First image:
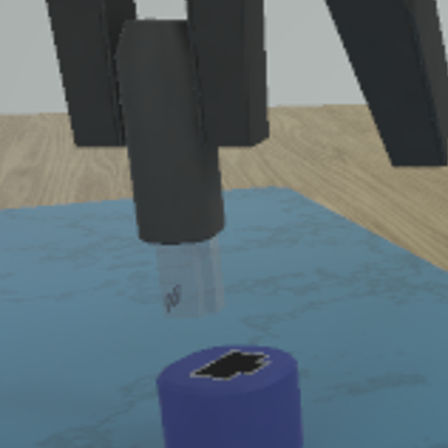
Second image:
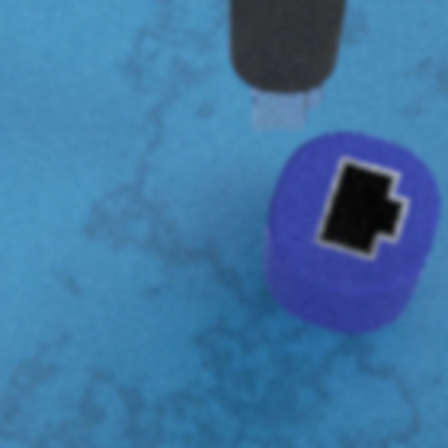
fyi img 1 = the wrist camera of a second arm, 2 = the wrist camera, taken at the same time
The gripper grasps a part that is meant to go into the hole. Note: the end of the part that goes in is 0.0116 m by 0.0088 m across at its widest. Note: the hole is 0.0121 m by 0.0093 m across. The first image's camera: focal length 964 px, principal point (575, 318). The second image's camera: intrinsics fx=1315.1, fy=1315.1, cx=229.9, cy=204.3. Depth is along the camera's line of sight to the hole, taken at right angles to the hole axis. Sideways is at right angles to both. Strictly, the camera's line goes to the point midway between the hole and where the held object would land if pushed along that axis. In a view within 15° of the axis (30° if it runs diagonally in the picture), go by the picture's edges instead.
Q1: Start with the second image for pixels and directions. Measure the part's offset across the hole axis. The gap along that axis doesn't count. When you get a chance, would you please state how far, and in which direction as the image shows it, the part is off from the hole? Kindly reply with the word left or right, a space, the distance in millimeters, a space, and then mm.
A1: left 13 mm
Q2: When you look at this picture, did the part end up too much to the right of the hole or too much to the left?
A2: left
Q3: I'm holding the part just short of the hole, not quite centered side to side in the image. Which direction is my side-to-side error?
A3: Leftward.
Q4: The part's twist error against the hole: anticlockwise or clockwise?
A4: The twist error is anticlockwise.
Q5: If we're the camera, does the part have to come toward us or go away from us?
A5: toward us
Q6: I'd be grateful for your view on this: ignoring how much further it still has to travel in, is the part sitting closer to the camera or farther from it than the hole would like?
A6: farther
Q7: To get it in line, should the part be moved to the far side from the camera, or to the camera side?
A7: To the camera side, 12 mm.
